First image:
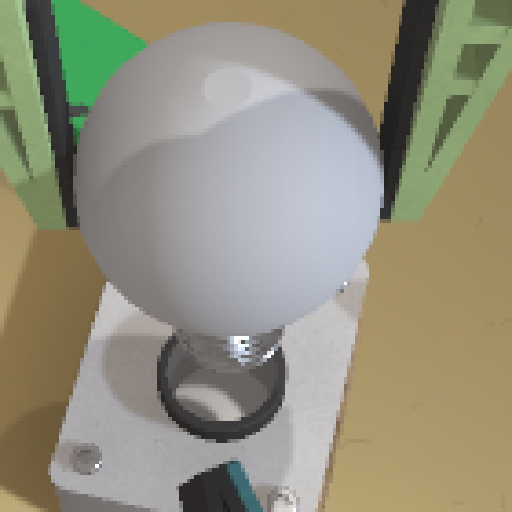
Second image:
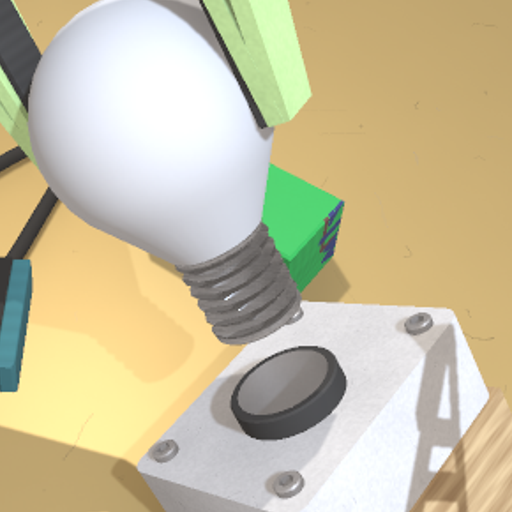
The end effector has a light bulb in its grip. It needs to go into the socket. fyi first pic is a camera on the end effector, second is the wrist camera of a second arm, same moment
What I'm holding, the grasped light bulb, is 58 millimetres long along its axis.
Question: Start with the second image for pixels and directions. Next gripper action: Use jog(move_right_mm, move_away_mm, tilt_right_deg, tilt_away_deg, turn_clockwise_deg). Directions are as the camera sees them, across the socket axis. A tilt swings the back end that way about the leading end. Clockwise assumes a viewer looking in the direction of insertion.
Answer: jog(-1.9, -0.4, 0, -1, 0)
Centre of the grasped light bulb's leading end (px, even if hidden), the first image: (229, 325)
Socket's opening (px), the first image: (221, 370)
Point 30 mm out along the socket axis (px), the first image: (222, 282)
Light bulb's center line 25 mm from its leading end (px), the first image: (228, 241)
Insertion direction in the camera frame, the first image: [0.02, 0.39, 0.92]
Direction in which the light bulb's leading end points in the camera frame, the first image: [0.04, 0.40, 0.92]
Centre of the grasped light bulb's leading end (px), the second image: (259, 317)
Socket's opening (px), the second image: (282, 381)
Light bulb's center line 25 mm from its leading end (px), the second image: (193, 195)
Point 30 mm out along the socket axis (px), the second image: (207, 244)
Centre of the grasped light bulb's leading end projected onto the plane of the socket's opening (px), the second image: (290, 375)
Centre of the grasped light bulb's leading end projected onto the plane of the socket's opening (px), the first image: (229, 362)
